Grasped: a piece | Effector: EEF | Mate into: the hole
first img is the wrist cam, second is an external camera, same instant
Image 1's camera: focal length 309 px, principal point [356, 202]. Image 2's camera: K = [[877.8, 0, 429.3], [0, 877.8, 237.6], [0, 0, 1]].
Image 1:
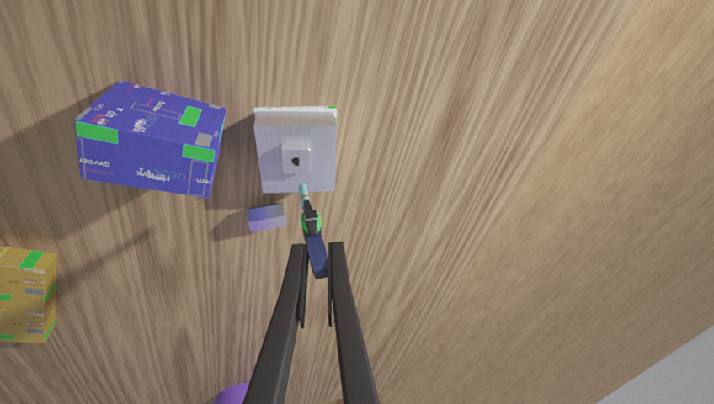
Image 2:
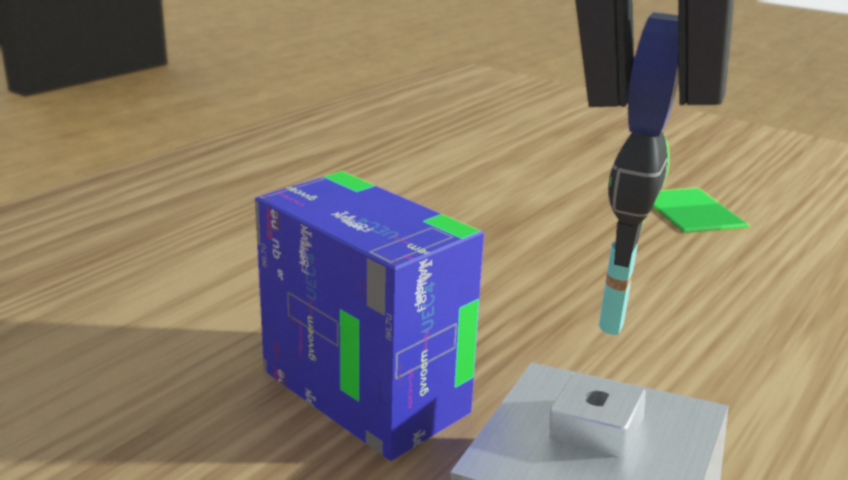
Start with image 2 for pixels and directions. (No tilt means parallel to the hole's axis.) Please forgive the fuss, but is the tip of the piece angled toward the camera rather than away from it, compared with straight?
No
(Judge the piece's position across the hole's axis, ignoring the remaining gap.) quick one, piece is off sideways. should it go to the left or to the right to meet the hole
to the left
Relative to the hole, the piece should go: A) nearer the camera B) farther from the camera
B
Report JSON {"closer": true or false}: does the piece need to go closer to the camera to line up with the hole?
{"closer": false}
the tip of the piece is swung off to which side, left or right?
left
